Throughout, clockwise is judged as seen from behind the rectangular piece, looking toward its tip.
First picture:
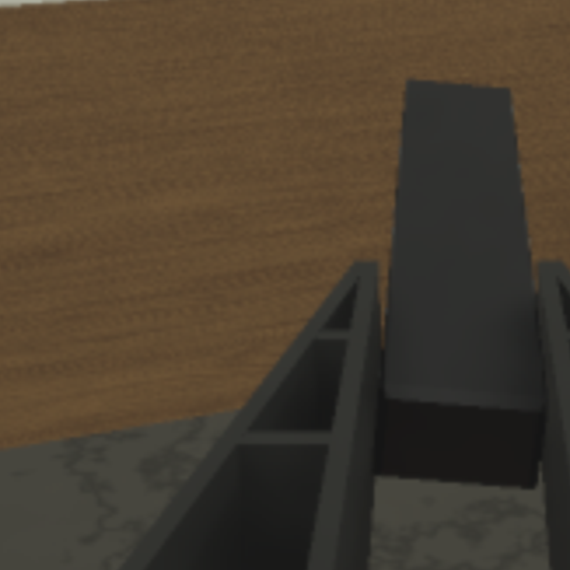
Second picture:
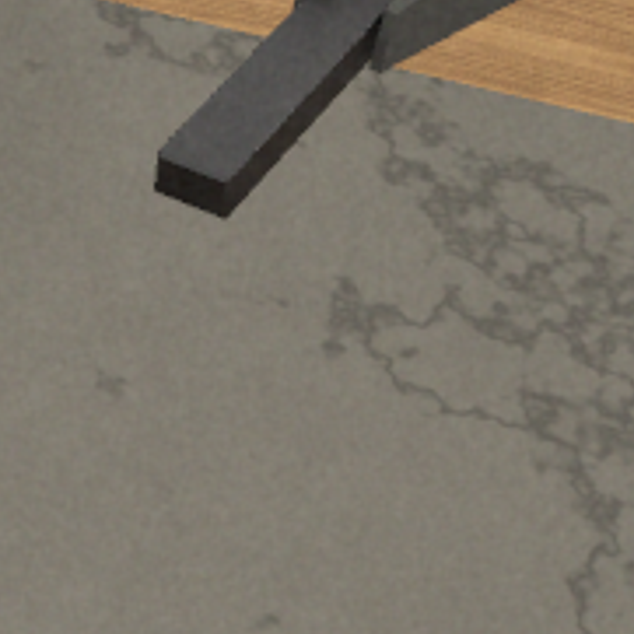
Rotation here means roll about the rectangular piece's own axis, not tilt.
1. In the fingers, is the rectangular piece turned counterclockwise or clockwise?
Clockwise
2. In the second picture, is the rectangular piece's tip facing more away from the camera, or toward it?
Toward
